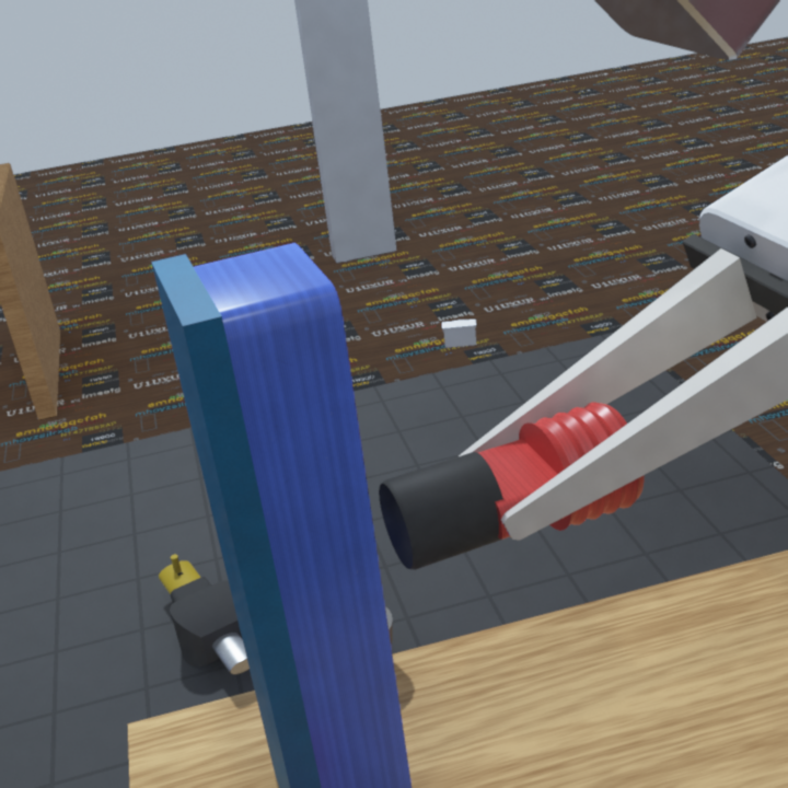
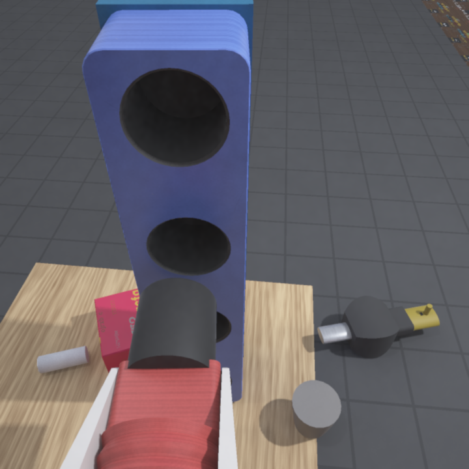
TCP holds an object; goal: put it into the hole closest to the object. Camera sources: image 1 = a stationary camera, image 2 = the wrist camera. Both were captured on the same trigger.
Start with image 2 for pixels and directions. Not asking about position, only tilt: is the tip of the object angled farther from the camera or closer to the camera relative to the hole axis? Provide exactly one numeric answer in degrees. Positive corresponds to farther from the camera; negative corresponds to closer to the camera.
+0.7

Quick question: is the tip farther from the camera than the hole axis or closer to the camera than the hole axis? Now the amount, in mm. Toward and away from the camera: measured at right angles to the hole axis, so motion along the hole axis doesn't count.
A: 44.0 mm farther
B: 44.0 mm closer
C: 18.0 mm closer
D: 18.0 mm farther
D

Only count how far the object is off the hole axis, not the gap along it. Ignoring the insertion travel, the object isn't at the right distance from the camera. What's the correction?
Bring it closer to the camera.

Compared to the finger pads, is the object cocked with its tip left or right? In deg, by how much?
left, 0.7°
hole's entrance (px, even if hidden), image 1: (348, 485)
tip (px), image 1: (395, 526)
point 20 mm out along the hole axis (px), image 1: (407, 467)
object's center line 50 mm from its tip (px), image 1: (534, 479)
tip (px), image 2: (178, 301)
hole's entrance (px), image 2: (188, 248)
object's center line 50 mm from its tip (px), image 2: (165, 431)
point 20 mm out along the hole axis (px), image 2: (184, 289)
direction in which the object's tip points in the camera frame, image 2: [-0.01, -0.69, 0.72]
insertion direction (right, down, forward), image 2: [-0.01, -0.70, 0.71]
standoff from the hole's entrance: 12.1 mm
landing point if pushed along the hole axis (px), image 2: (180, 277)
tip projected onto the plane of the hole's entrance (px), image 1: (359, 537)

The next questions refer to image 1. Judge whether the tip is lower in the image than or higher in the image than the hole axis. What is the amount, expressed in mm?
lower, 16.8 mm
